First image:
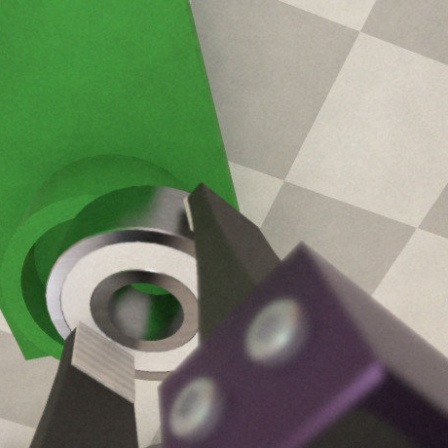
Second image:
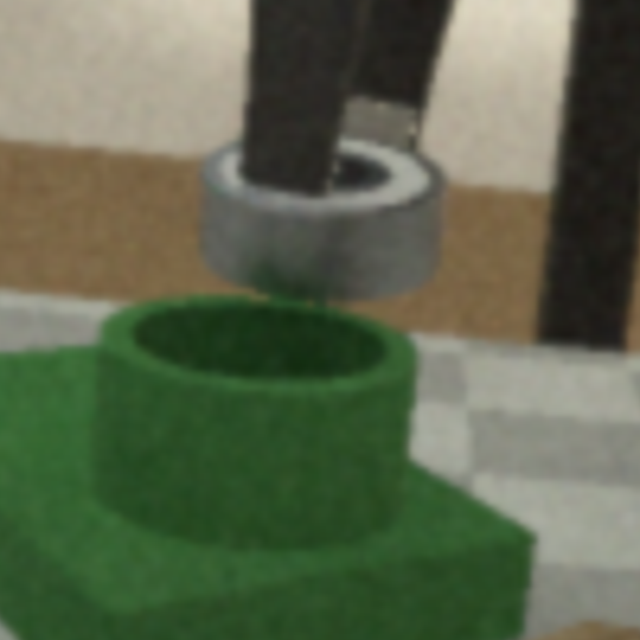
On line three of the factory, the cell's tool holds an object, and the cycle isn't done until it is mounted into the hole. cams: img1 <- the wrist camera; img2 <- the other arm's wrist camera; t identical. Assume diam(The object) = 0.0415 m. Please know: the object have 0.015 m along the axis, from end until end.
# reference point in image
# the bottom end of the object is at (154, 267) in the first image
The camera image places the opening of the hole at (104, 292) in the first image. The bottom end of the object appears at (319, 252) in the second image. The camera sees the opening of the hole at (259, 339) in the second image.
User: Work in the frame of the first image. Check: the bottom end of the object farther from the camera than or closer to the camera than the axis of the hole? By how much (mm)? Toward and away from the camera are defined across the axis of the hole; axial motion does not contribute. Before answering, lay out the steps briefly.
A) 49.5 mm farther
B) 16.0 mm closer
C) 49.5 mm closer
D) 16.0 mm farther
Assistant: The first image: leading end at (154, 267), hole at (104, 292)
The second image: leading end at (319, 252), hole at (259, 339)
Let g be the gap along the axis, d the offset away from the first image's camera, and s the offset to the right in the first image
s ≈ 10.6 mm
In the first image it looks -7.7 mm out along the axis: 0.55 g + 0.83 d - 0.05 s = -7.7
In the second image it looks 15.6 mm out along the axis: 0.96 g - 0.29 d + 0.03 s = 15.6
Solving: g = 11.1 mm, d = -16.0 mm
Final answer: B
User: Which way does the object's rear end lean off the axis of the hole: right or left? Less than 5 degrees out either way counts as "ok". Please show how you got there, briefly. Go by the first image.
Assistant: Leading end at (154, 267)
10 mm back along its center line: (148, 297)
If it were straight, that would be at (152, 292)
The difference has a component of 2.4 px left
At about 4.84 px/mm, that's 2.4 / 4.84 = 0.5 mm
Its rear end leans asin(0.5 / 10) = 3° that way, so its leading end points right
Final answer: ok
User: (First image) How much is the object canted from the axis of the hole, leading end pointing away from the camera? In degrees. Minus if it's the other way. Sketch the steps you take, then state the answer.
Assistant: If it were straight, the object would be seen about 31° from end-on
It's seen about 39° from end-on
Its rear end leans 39 - 31 = 8° farther from the camera, so its leading end points closer to the camera
Final answer: -8
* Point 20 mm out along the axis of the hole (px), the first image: (92, 340)
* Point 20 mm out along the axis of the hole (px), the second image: (269, 219)
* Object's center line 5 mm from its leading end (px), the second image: (321, 225)
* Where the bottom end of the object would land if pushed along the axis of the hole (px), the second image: (314, 315)
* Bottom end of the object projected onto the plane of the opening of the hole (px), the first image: (157, 243)
